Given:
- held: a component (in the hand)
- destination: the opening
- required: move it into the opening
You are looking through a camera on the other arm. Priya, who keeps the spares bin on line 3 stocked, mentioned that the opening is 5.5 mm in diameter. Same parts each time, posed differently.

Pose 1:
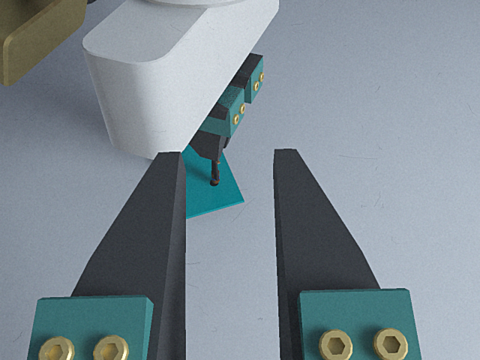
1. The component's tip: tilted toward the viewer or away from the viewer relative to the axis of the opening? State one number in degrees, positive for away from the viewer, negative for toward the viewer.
-3
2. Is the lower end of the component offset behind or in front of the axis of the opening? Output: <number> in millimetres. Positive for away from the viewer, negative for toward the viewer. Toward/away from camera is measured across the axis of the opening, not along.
-0.6
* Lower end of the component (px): (215, 181)
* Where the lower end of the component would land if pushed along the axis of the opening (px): (216, 183)
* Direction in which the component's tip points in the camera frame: [0.00, 0.67, 0.74]

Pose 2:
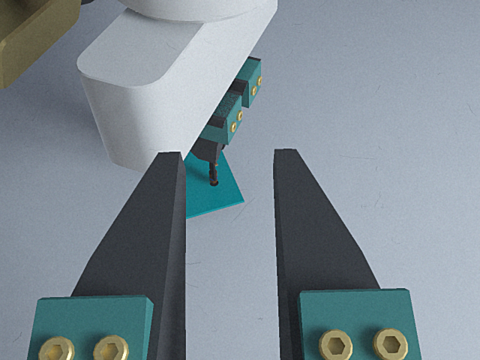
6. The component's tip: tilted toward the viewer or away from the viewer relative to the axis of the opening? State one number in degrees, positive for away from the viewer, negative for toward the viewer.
0
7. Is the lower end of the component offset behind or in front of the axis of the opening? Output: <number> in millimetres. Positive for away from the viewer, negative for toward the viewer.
-0.2
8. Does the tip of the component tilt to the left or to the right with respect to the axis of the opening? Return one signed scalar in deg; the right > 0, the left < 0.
0
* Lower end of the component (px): (213, 181)
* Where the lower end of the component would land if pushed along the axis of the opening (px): (213, 183)
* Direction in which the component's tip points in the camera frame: [0.00, 0.63, 0.78]

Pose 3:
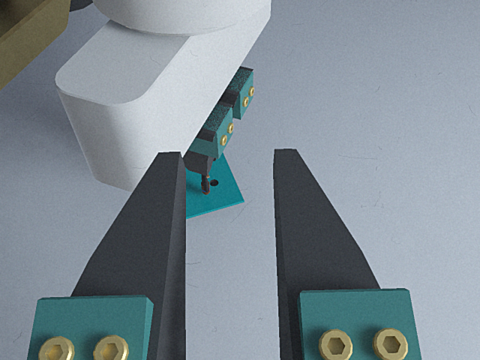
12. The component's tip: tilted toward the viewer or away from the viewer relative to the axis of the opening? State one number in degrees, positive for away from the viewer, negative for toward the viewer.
0
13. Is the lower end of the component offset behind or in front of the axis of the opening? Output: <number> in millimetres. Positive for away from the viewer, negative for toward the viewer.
-8.9
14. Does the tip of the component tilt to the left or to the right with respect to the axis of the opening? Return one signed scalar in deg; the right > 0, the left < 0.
0
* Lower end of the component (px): (206, 192)
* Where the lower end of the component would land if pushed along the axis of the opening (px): (206, 195)
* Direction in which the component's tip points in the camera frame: [0.00, 0.63, 0.78]

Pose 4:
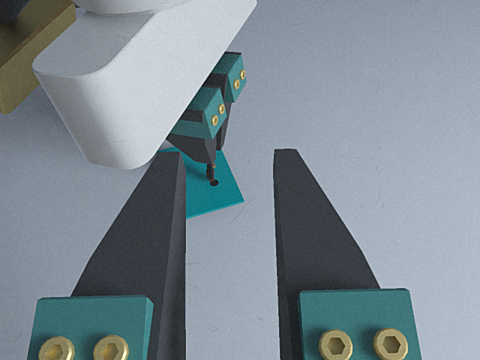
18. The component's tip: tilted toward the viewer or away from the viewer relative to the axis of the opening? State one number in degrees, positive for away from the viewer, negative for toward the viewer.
5
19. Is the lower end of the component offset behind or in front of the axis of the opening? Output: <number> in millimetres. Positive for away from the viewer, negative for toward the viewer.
2.1
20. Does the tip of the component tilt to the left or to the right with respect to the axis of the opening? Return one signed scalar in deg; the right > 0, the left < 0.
-1
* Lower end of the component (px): (210, 179)
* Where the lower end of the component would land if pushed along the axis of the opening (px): (210, 180)
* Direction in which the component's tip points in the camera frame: [-0.04, 0.56, 0.83]

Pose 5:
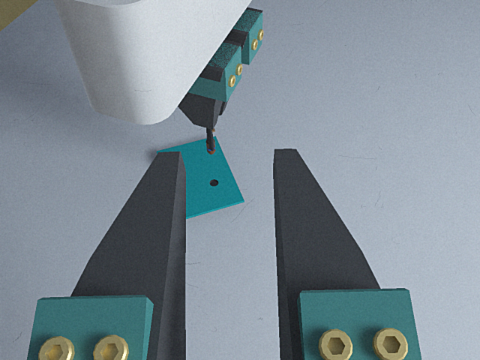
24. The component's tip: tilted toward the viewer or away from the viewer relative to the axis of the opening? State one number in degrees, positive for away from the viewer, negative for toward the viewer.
0
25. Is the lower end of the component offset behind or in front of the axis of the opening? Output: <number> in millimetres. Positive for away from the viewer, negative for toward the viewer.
0.0
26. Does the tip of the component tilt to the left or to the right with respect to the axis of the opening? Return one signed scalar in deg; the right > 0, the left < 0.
0
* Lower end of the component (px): (211, 152)
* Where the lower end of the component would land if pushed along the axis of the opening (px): (214, 182)
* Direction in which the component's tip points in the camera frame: [0.00, 0.63, 0.78]

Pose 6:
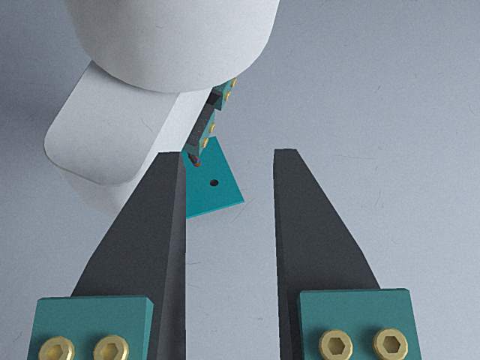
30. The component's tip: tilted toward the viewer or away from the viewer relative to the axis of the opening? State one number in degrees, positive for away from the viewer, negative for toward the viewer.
-3
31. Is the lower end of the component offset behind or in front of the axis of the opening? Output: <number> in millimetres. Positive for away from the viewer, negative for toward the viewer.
4.5
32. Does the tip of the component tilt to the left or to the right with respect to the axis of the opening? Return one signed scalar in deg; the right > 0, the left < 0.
18
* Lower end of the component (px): (198, 165)
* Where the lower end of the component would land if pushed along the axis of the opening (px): (199, 178)
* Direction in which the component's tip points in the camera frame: [0.31, 0.61, 0.73]

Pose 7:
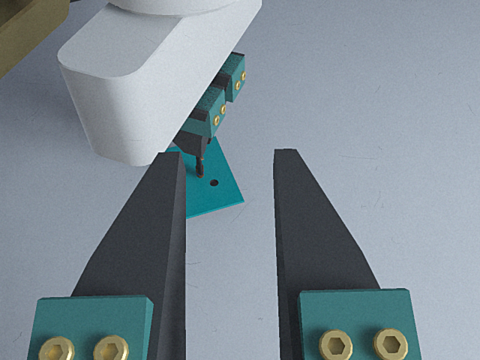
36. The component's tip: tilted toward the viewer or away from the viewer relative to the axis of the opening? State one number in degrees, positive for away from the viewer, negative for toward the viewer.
-1
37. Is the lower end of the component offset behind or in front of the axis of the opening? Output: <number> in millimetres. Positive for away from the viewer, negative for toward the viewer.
6.1
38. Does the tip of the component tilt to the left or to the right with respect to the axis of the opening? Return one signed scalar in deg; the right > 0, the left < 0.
-1
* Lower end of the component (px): (200, 176)
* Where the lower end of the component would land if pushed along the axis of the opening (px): (200, 176)
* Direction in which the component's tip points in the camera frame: [-0.02, 0.64, 0.77]

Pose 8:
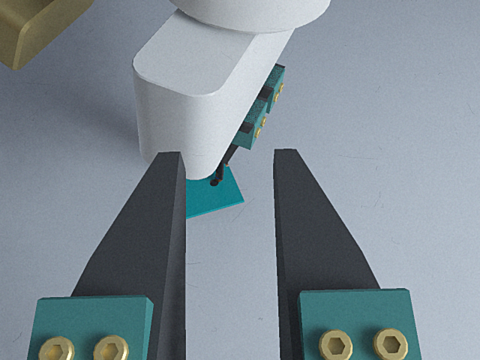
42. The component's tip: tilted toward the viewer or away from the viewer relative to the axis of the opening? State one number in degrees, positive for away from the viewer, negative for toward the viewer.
2
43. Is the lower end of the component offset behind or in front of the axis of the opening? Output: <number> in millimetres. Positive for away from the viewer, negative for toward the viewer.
1.2
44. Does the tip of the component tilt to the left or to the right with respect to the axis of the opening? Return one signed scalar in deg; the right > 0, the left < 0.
-7
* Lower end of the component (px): (218, 180)
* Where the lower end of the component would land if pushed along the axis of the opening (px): (218, 180)
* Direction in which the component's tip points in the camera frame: [-0.12, 0.60, 0.79]
